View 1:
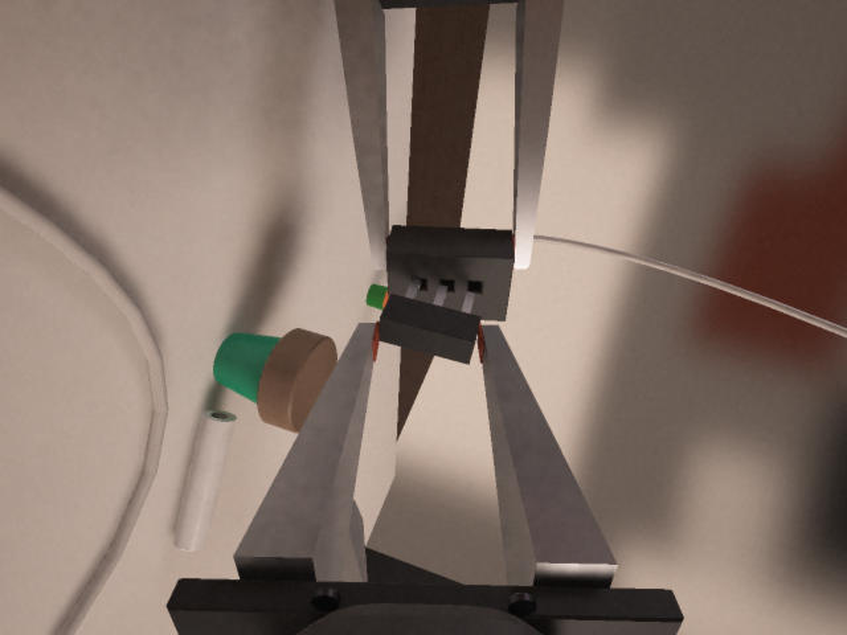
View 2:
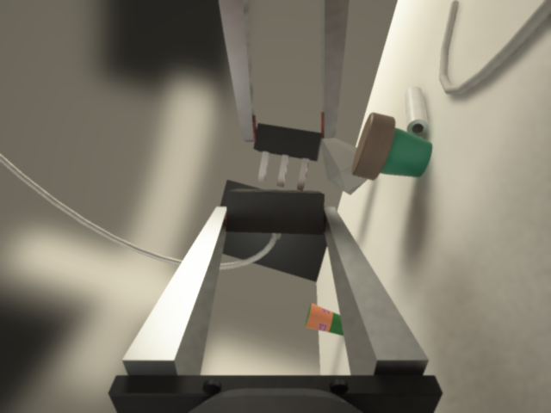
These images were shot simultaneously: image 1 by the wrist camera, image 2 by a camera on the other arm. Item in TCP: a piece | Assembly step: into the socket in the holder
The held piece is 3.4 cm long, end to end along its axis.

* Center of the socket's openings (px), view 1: (447, 285)
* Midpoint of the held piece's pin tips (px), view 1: (443, 288)
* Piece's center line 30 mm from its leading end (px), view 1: (427, 335)
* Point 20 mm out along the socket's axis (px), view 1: (445, 315)
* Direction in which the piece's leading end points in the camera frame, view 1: [0.24, -0.64, 0.73]
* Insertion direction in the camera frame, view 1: [0.08, -0.65, 0.76]
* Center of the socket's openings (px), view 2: (277, 191)
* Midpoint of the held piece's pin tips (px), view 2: (280, 186)
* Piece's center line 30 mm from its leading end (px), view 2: (289, 136)
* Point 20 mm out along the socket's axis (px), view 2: (278, 157)
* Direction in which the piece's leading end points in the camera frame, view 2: [-0.18, 0.98, 0.08]
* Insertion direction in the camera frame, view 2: [-0.02, 1.00, 0.09]
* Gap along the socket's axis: 2.8 mm
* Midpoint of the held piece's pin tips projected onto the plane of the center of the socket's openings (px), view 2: (280, 191)
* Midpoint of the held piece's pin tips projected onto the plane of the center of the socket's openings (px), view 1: (443, 284)

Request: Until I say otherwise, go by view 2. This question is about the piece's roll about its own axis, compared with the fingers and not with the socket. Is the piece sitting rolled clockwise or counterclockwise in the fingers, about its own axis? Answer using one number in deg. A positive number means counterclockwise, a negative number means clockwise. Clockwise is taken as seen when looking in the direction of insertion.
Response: -6.8

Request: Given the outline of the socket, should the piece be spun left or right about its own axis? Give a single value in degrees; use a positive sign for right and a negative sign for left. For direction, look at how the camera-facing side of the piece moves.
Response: 7.3

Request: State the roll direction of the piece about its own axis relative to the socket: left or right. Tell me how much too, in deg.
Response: Left, 7.3 degrees

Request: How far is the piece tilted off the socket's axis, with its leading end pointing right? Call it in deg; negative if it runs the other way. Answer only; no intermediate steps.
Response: -9.1

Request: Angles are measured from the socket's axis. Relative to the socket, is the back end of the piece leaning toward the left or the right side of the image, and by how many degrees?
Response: Toward the right side, 9.1 degrees

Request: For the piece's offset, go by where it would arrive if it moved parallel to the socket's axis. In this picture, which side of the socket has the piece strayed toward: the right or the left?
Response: It has strayed toward the right.

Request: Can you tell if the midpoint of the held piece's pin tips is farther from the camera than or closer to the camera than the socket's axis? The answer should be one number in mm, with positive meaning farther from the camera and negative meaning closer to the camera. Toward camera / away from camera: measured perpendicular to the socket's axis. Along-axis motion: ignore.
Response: -0.5

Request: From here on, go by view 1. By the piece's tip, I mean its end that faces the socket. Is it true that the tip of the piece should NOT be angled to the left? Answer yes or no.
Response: no
